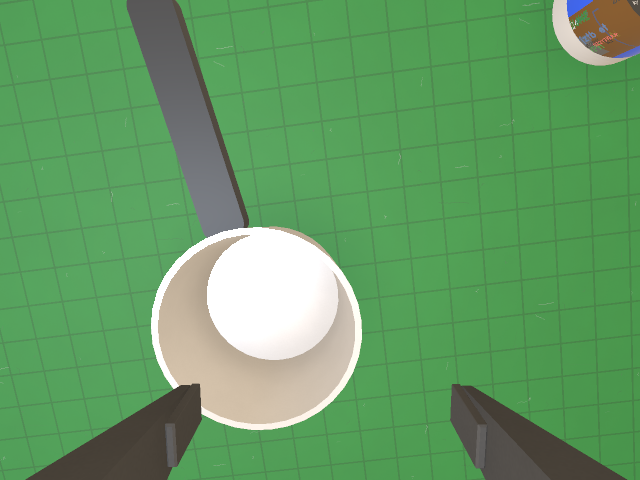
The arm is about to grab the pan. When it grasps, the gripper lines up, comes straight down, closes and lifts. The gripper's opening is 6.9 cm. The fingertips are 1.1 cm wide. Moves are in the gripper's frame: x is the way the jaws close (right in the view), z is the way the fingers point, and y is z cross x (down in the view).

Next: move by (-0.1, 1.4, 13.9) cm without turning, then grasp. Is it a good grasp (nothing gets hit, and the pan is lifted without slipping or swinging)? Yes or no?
Yes

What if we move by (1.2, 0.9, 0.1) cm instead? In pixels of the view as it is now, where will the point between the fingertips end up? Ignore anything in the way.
(368, 428)

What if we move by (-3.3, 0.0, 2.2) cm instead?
(225, 365)

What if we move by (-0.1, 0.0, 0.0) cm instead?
(321, 401)

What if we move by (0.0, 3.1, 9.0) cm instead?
(325, 362)

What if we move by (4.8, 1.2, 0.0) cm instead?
(497, 442)

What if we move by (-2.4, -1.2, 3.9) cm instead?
(260, 314)

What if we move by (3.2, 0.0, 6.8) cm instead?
(397, 318)
